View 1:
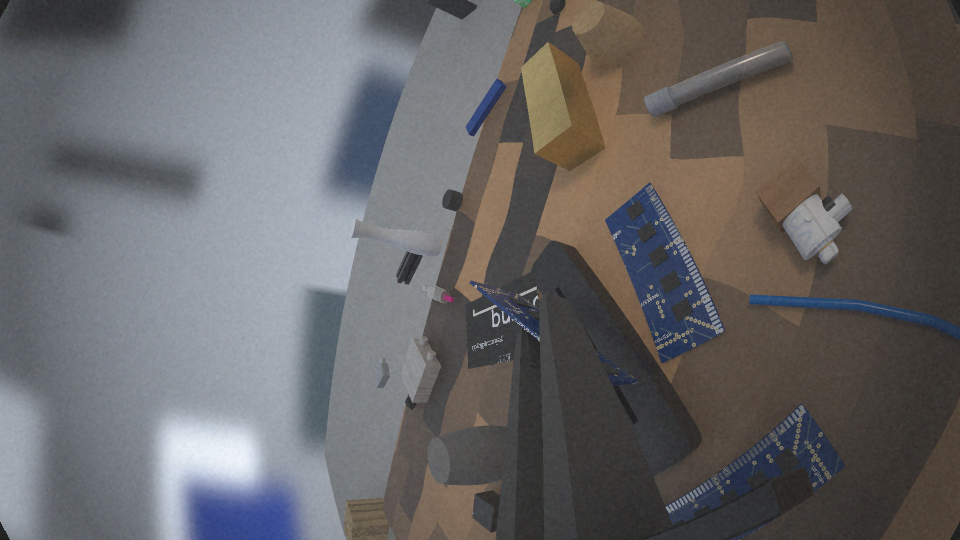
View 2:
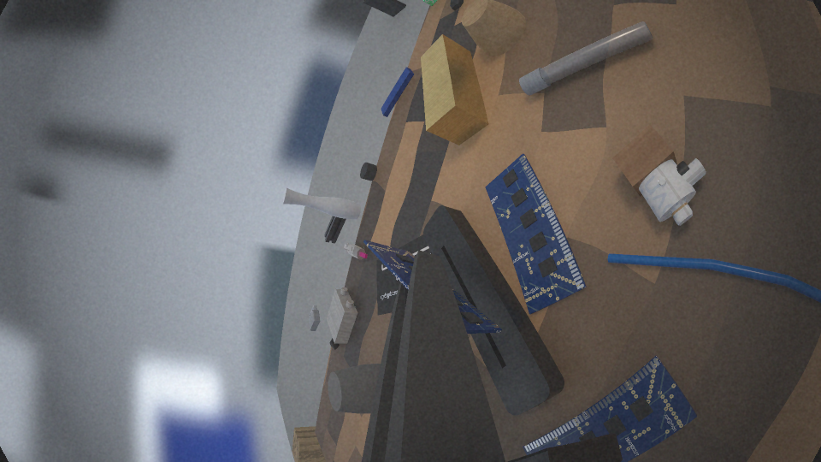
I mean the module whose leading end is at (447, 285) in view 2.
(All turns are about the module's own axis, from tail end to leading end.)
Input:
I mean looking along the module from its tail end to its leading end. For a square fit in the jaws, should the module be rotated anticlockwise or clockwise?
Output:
clockwise
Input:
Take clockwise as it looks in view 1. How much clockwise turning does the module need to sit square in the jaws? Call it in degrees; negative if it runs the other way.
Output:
21
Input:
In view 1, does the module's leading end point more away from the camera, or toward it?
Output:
away
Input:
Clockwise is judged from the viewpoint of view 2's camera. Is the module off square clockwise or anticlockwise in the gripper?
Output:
anticlockwise
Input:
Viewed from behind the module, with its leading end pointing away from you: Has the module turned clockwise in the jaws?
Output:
no
